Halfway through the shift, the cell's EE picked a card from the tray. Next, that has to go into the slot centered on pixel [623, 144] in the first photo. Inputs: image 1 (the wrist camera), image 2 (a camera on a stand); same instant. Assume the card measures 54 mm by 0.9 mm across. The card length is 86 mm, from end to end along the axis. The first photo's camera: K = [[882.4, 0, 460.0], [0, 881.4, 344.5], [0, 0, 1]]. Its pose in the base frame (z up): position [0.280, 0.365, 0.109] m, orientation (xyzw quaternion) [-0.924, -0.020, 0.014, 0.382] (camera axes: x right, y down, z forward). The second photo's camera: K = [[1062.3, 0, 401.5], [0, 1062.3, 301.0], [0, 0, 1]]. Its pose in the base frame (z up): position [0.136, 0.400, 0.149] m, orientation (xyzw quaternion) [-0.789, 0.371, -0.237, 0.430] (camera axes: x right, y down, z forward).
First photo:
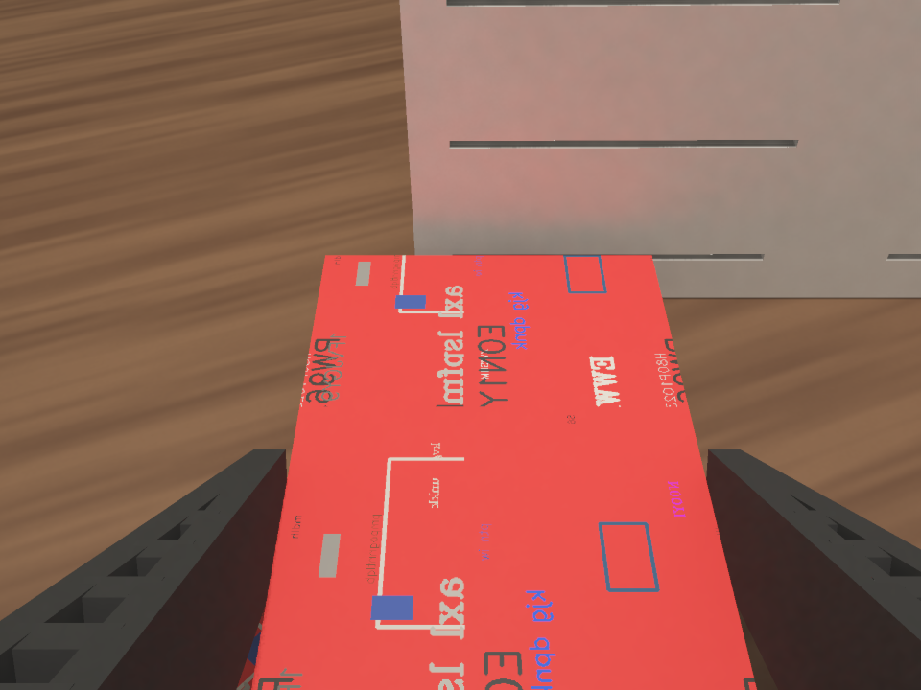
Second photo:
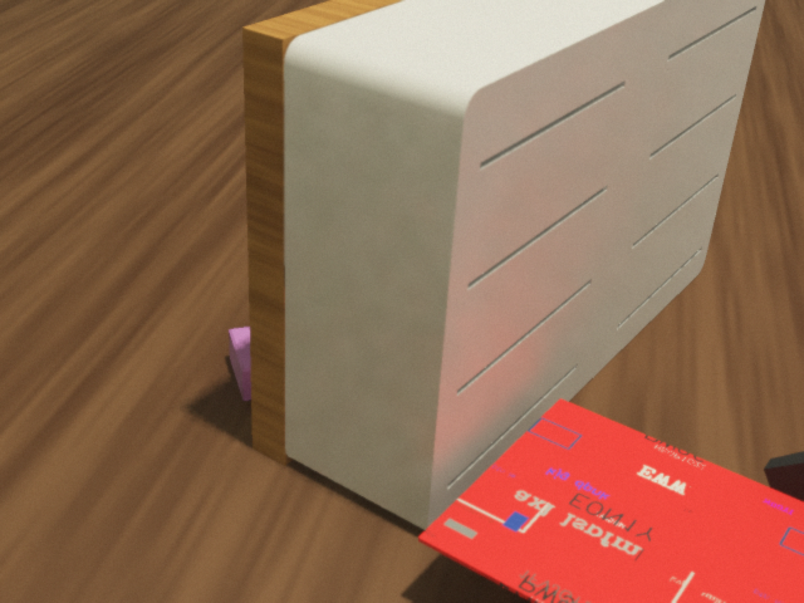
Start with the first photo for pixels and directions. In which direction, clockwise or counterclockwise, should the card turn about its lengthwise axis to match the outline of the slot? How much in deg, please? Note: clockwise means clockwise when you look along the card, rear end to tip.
0.6 degrees counterclockwise

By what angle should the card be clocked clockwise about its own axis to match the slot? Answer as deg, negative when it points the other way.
-0.6

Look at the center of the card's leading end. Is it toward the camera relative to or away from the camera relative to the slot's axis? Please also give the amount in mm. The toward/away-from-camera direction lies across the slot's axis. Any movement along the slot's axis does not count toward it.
14.1 mm away

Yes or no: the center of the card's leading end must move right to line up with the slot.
Yes

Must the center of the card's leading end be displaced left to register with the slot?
No

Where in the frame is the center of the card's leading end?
x=488, y=256

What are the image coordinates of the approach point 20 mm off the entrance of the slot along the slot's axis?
x=639, y=221

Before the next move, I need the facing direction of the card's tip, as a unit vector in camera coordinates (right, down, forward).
[0.00, -0.71, 0.71]

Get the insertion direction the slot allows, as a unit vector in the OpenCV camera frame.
[0.01, -0.71, 0.71]

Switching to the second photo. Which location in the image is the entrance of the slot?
x=530, y=332

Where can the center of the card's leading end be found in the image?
x=495, y=462

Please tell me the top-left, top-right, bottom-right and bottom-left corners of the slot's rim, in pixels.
x=460, y=387, x=589, y=280, x=588, y=285, x=459, y=393

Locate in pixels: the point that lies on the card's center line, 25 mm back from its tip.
x=611, y=518

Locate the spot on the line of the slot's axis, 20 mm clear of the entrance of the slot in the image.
x=619, y=368

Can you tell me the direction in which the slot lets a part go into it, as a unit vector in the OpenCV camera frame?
[-0.81, -0.34, 0.48]

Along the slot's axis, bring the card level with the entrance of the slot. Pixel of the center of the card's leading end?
x=467, y=449

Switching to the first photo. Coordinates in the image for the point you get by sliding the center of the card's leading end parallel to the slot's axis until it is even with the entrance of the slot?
x=488, y=232
